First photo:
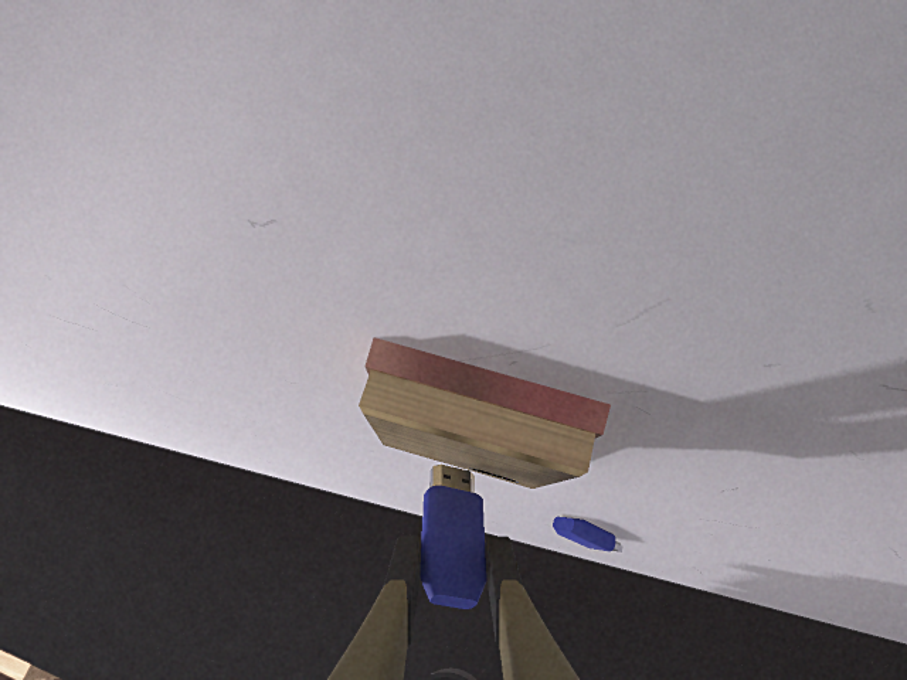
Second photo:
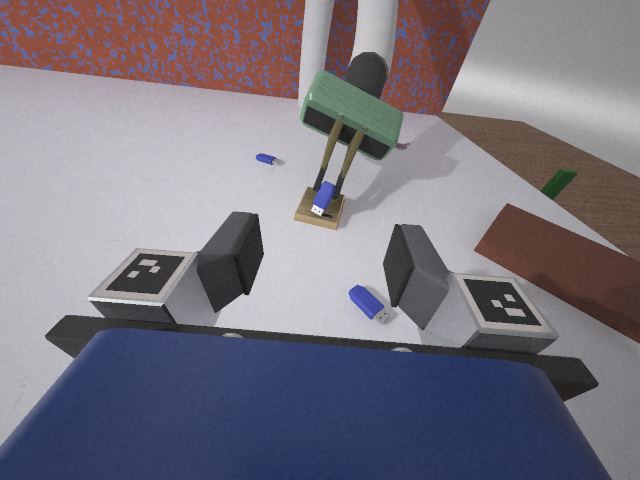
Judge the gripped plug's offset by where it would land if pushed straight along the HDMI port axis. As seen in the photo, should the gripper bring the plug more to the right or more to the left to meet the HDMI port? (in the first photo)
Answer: It should bring it more to the right.
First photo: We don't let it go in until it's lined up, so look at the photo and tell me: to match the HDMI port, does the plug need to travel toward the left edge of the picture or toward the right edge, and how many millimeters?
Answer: Toward the right edge, 12.6 mm
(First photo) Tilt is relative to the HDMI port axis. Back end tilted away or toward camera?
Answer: toward
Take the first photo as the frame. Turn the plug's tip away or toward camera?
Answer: toward
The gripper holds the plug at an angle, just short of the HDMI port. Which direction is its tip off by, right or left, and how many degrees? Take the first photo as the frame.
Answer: Left, 14.1 degrees
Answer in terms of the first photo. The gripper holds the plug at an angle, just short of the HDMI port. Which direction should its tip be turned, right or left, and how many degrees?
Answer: Right, 14.1 degrees
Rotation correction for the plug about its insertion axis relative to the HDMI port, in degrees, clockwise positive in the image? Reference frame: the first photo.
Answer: -15.4
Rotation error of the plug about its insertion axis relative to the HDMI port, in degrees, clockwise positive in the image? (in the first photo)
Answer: +15.4
